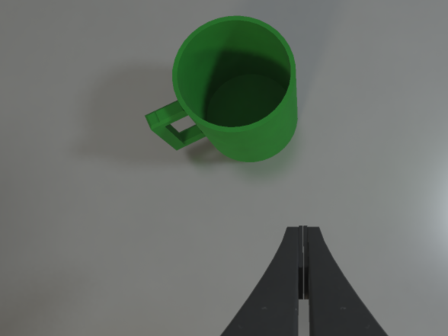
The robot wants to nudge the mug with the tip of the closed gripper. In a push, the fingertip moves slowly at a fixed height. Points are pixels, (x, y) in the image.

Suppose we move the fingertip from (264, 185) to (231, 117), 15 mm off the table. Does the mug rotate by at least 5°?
Yes
